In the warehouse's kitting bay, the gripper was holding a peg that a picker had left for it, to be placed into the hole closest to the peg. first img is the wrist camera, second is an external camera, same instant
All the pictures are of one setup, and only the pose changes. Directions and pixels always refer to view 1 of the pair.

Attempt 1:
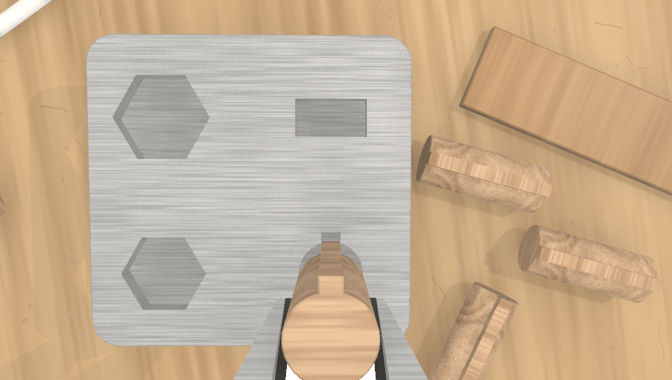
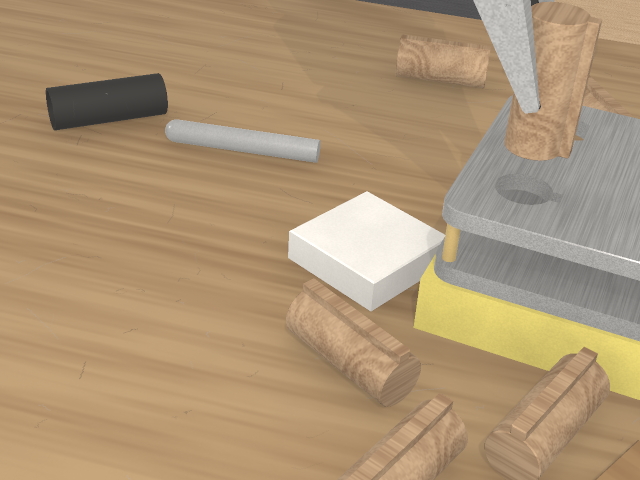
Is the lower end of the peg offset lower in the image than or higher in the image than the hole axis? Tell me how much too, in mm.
0.0 mm
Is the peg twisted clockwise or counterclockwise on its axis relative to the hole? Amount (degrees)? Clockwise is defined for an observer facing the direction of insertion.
0 deg
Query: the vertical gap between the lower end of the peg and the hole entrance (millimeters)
17.3 mm

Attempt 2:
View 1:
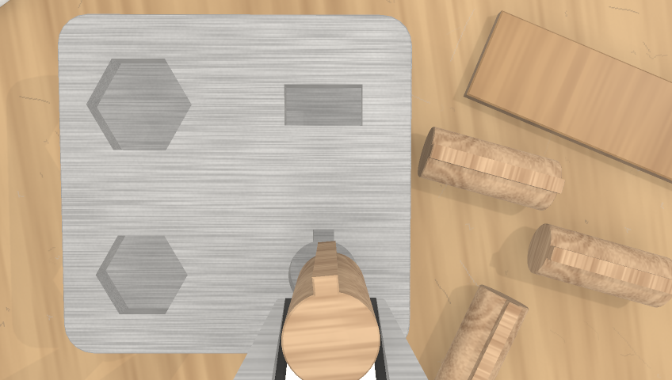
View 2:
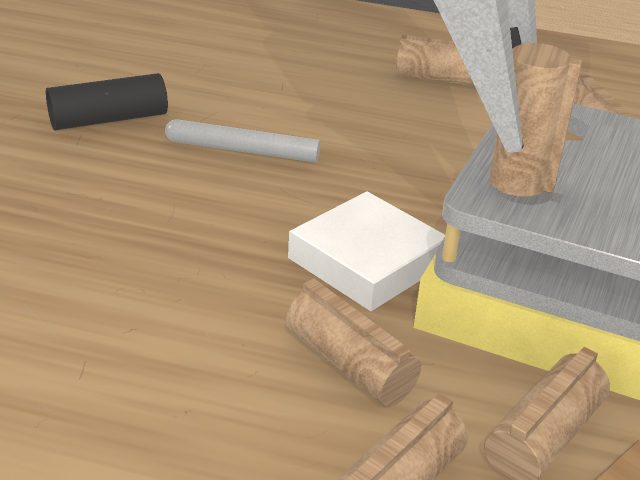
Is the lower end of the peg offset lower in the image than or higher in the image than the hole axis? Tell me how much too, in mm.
Lower, 2.5 mm
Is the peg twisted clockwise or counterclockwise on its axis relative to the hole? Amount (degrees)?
Counterclockwise, 5 deg
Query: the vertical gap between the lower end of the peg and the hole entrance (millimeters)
3.2 mm

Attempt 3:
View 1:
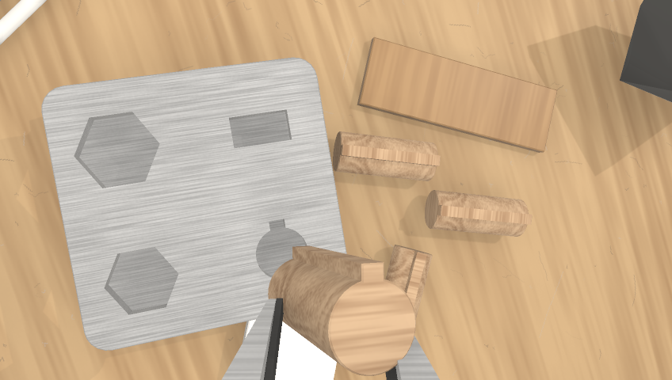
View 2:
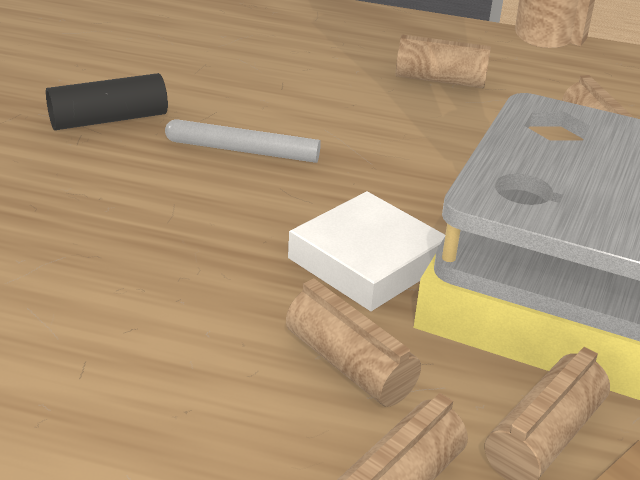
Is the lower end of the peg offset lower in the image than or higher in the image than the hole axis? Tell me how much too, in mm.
Lower, 3.4 mm
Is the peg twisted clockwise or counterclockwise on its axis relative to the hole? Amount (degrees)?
Clockwise, 9 deg
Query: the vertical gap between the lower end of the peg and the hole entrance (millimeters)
59.2 mm

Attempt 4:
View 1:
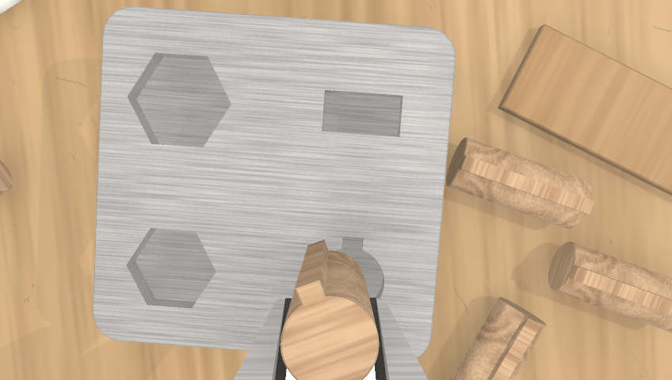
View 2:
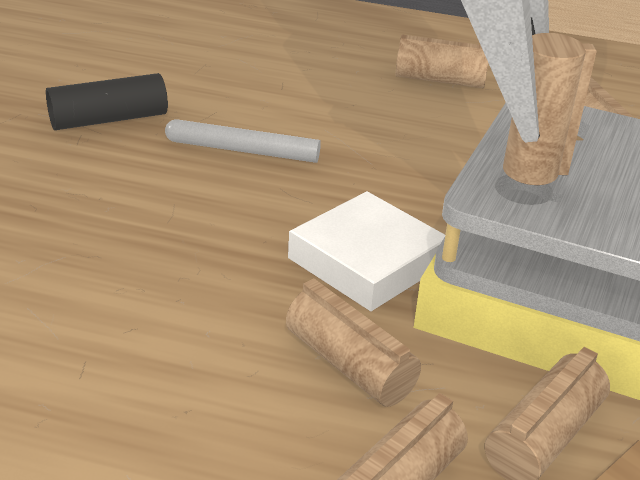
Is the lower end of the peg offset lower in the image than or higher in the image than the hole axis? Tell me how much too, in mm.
Higher, 0.6 mm
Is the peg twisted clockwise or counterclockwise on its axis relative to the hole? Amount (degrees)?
Counterclockwise, 24 deg
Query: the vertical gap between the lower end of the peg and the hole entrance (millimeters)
4.8 mm

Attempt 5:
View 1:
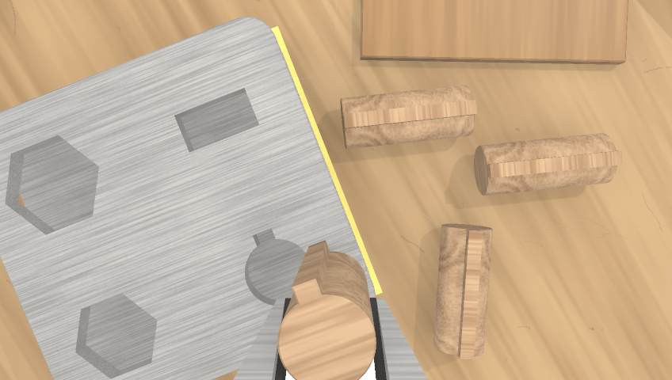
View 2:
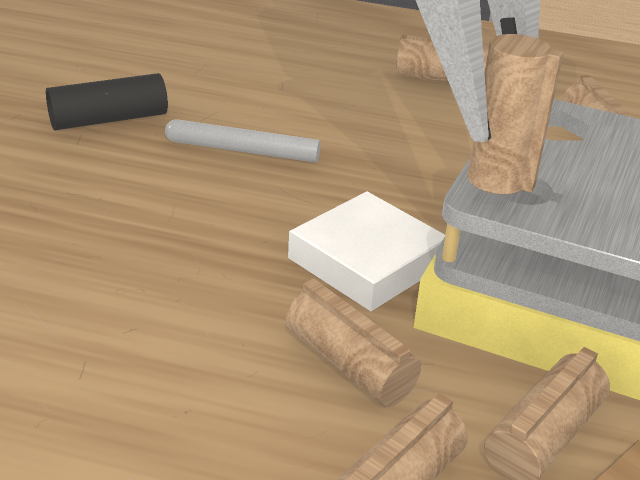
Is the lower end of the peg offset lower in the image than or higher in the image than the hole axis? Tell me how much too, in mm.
Lower, 1.6 mm
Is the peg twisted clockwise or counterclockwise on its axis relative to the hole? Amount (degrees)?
Clockwise, 1 deg
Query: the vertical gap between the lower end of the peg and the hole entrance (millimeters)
9.5 mm
